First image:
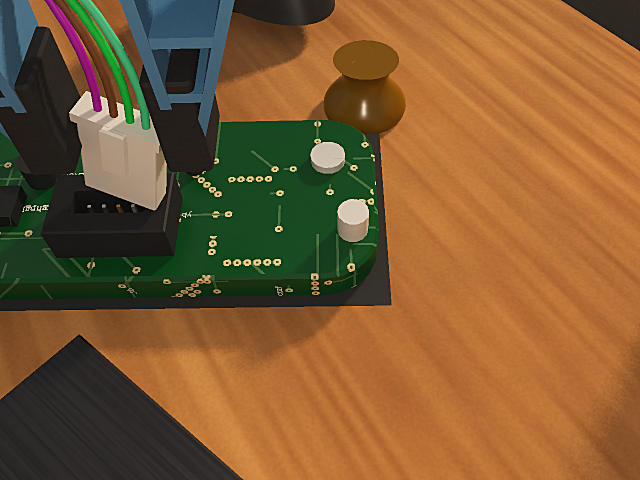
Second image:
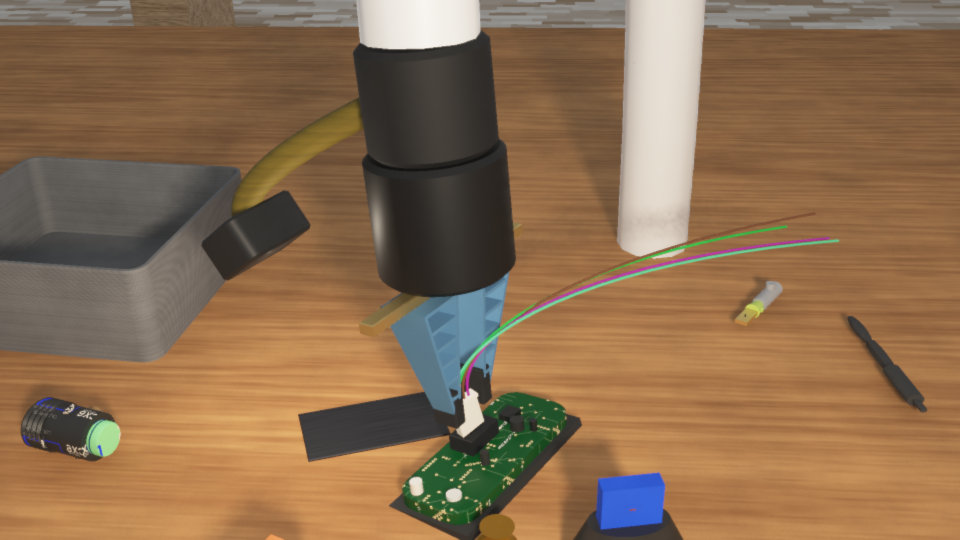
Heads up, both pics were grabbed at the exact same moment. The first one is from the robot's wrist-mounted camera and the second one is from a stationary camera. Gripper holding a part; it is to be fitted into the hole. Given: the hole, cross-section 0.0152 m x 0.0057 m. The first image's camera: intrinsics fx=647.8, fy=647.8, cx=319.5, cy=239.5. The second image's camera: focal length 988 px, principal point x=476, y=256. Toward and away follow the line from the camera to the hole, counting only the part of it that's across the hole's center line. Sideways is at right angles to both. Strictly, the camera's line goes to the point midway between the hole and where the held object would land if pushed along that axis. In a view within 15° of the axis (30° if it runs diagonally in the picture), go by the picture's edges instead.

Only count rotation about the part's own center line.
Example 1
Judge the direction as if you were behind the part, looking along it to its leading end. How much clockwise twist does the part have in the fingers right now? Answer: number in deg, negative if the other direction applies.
16.7
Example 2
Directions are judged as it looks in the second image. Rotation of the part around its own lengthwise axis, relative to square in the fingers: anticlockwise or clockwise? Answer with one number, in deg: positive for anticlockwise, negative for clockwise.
-16.7
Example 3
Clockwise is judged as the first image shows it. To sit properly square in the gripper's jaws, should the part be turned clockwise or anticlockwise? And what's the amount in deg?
16.7 degrees anticlockwise
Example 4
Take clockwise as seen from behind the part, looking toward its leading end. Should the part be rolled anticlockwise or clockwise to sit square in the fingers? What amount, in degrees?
16.7 degrees anticlockwise
